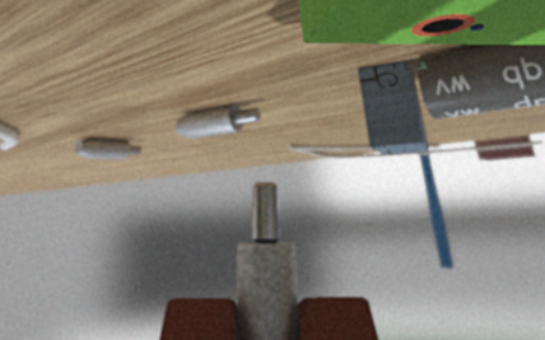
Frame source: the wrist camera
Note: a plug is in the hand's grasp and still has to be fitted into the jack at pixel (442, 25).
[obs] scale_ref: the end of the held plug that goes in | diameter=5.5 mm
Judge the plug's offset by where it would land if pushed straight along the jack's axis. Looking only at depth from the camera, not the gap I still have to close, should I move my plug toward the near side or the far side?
Toward the near side.

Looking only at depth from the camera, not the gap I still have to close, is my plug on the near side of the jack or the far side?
It's on the far side.

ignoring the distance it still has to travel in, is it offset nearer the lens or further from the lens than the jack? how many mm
further from the lens, 28.1 mm

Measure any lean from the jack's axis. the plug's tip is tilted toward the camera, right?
no

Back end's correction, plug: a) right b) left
a

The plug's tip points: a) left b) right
b

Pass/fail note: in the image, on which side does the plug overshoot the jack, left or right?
Left

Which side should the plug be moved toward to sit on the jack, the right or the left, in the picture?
right
